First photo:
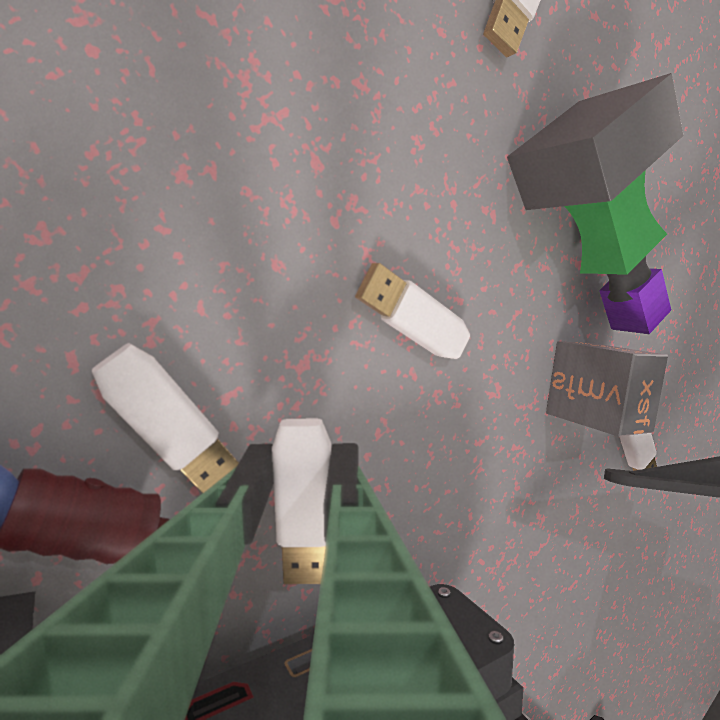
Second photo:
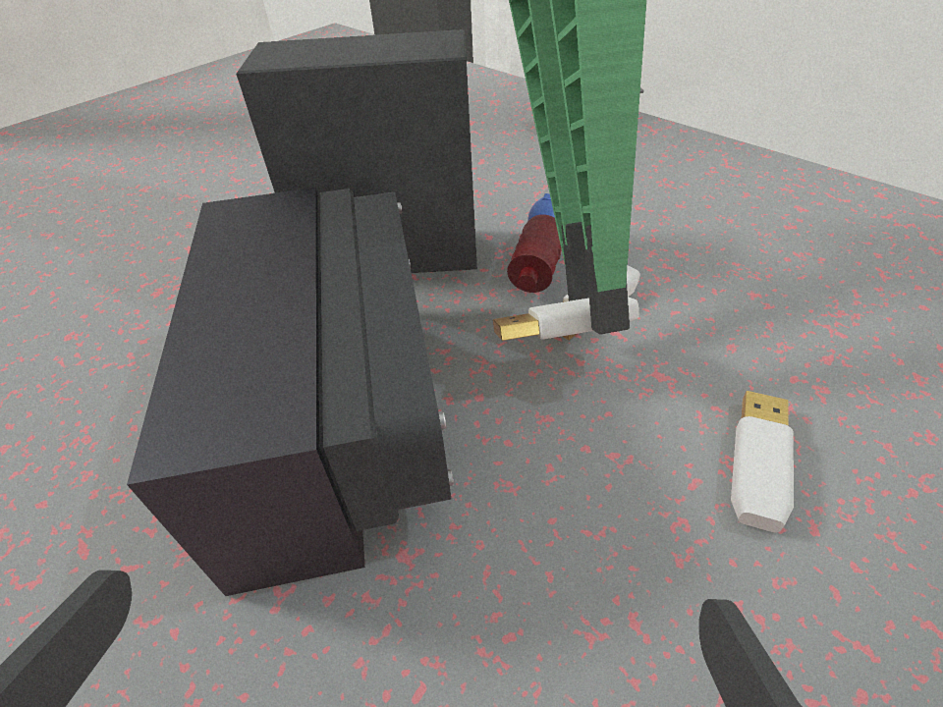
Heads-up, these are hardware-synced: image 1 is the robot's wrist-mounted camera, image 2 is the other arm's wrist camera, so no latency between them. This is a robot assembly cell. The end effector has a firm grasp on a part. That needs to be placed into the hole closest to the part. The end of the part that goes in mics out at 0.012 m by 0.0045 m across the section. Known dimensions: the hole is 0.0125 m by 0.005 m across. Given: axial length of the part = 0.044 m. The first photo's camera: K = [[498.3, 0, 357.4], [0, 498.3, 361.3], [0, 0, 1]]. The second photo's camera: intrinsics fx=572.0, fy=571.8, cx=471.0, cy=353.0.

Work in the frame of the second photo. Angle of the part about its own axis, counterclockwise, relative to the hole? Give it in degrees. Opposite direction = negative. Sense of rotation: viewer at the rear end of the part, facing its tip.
-30
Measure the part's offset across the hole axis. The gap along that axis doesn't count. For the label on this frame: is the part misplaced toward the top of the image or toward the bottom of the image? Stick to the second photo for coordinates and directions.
Bottom
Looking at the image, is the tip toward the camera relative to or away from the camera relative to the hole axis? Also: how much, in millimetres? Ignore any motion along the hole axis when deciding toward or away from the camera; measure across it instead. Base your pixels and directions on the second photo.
1.2 mm away
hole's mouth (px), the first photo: (311, 659)
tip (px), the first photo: (306, 579)
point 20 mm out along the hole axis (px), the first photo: (309, 595)
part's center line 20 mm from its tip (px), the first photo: (304, 510)
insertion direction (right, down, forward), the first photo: [0.01, 0.98, 0.20]
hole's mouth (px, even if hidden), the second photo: (420, 337)
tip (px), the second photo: (496, 329)
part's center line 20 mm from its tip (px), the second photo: (559, 319)
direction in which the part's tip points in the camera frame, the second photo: [-0.98, 0.17, -0.11]
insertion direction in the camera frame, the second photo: [-0.98, 0.17, -0.10]
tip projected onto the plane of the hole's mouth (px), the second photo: (421, 342)
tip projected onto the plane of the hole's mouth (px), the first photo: (309, 654)
